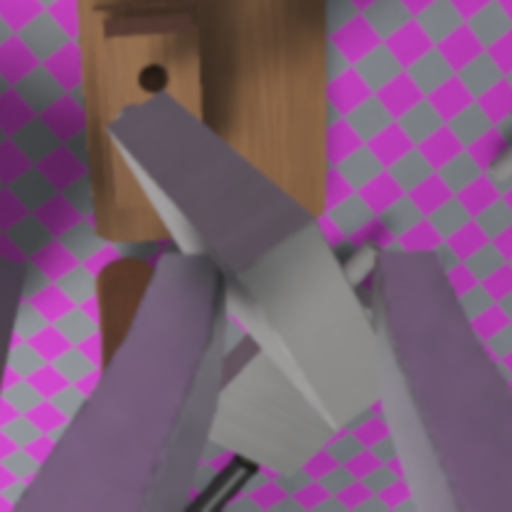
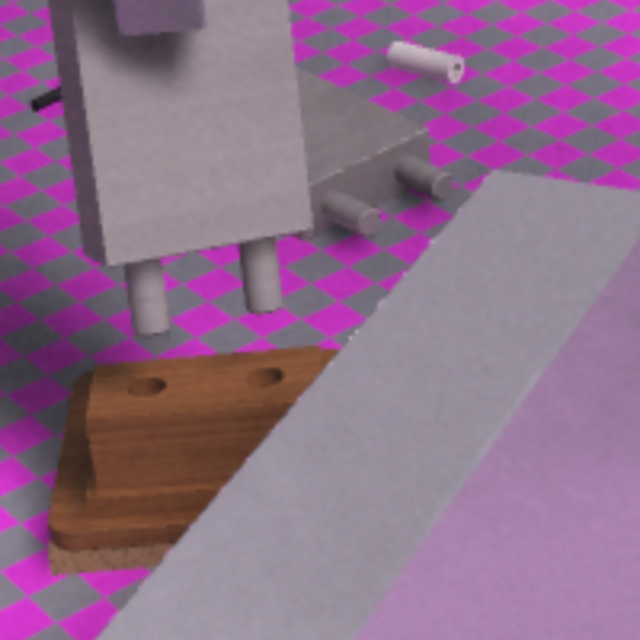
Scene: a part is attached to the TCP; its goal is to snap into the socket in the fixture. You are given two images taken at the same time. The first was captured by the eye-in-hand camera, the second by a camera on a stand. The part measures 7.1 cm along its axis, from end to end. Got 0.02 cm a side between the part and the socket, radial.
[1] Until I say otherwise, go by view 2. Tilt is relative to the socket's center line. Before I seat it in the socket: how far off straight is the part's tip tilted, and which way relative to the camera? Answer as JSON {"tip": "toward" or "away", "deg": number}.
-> {"tip": "toward", "deg": 15}

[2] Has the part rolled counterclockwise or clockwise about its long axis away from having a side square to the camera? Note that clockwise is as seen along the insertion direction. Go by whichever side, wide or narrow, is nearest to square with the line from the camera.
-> counterclockwise

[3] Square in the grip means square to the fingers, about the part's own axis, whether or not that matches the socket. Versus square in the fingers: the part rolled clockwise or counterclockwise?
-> counterclockwise

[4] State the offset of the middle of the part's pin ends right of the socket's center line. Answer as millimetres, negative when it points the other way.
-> +2.0

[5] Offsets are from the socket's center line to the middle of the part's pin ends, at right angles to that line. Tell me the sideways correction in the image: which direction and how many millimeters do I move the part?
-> Left, 2.0 mm

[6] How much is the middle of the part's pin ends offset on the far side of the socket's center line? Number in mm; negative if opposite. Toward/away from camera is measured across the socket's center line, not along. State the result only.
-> -1.8

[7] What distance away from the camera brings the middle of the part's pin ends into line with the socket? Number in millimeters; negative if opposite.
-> +1.8

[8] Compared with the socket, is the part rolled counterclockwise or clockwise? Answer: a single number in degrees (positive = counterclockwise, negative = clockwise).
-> +25

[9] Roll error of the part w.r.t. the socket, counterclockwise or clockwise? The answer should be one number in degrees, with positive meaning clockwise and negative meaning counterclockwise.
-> -25

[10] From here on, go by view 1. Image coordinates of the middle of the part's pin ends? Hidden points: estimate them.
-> [154, 156]

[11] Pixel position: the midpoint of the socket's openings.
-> [156, 123]

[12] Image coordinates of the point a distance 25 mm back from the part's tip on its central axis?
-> [200, 205]

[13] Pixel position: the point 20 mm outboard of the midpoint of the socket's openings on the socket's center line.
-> [164, 161]

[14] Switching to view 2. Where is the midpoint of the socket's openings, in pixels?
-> [205, 382]

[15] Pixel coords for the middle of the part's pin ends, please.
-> [209, 321]

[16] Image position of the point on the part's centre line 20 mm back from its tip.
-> [194, 204]

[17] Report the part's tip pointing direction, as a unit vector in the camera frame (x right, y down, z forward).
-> [0.10, 0.95, 0.30]

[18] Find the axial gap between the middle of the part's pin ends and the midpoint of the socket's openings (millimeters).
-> 12.3 mm

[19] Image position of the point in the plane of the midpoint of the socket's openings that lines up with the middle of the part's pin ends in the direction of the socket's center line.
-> [217, 385]

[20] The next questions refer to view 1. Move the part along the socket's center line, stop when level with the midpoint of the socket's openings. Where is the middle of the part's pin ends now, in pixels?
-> [149, 133]

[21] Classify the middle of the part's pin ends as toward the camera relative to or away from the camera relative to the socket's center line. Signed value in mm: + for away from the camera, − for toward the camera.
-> +1.9

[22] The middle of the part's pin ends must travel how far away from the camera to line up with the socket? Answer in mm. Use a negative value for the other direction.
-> -1.9
